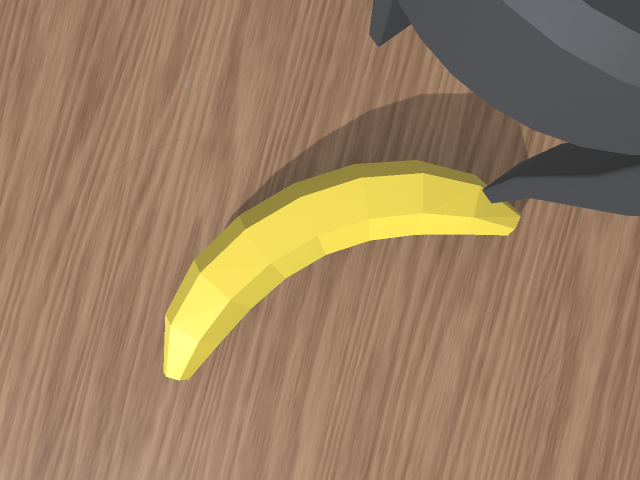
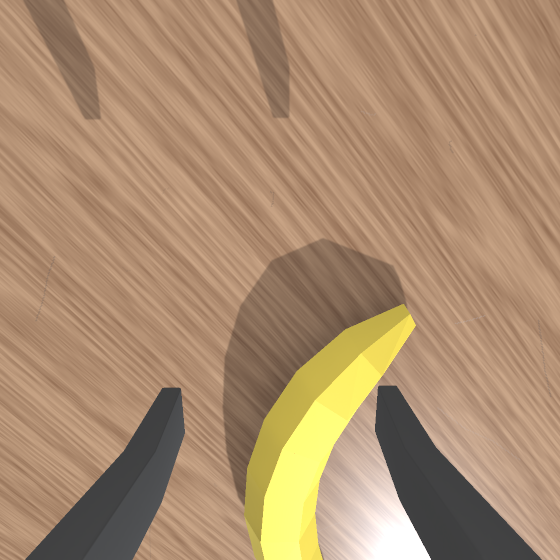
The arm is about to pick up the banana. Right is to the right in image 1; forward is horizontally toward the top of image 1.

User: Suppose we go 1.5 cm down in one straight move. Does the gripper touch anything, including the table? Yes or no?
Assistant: No
